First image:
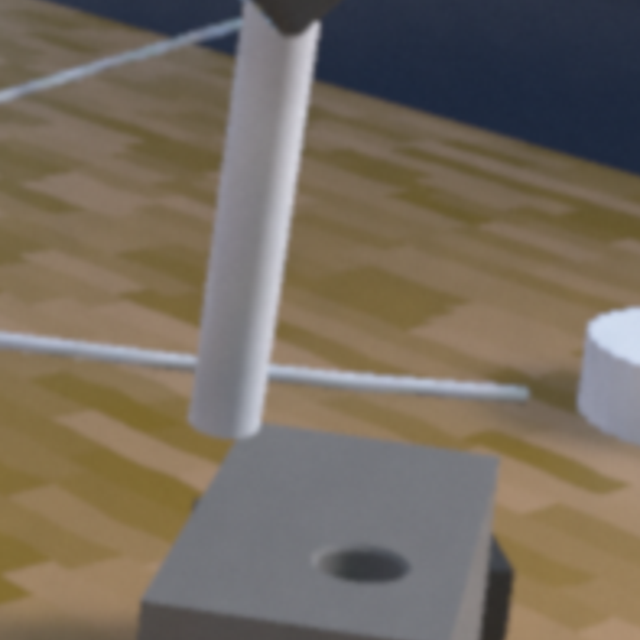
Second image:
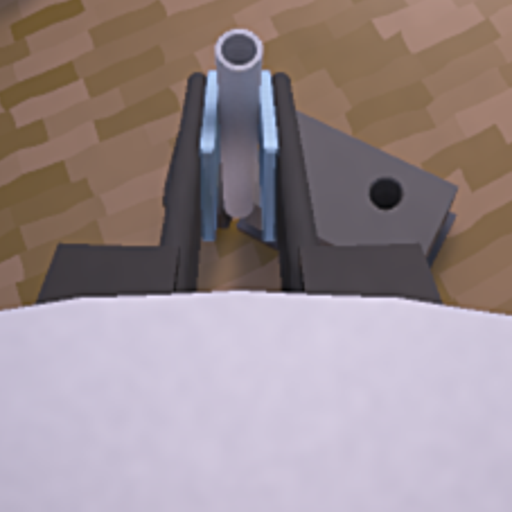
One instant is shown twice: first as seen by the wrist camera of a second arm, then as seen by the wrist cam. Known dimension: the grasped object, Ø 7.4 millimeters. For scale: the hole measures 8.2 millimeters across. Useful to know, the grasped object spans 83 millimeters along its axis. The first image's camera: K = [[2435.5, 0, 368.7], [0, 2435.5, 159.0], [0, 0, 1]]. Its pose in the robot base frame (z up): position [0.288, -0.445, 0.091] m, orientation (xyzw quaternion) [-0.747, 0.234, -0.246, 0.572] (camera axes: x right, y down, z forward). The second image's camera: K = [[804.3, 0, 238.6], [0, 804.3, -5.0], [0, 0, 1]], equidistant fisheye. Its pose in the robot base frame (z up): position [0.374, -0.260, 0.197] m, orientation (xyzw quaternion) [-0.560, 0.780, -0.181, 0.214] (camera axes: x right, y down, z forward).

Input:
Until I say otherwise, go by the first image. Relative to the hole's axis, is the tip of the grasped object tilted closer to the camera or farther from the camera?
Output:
farther
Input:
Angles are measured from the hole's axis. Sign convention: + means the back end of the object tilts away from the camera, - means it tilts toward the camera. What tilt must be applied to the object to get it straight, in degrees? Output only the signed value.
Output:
+7
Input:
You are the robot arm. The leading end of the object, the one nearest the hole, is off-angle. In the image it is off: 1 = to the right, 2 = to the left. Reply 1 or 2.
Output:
2
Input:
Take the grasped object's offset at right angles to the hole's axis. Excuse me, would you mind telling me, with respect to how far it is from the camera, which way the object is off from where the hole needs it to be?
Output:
Too far from the camera
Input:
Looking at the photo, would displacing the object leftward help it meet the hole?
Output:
No
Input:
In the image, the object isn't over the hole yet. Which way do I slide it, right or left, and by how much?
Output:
Right, 15 mm
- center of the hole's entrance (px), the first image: (361, 563)
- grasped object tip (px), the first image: (223, 421)
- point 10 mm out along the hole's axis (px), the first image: (371, 460)
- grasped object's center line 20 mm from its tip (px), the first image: (248, 247)
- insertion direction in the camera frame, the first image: [-0.10, 0.97, 0.22]
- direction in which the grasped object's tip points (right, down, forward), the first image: [-0.15, 0.93, 0.34]
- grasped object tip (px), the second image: (239, 203)
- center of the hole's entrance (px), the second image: (385, 194)
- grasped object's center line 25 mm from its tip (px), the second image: (239, 171)
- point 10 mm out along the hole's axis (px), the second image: (387, 181)
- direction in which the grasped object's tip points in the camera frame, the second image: [0.00, 0.52, 0.85]
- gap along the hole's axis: 1 mm
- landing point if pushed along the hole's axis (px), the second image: (239, 204)
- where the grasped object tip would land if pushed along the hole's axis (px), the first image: (223, 427)
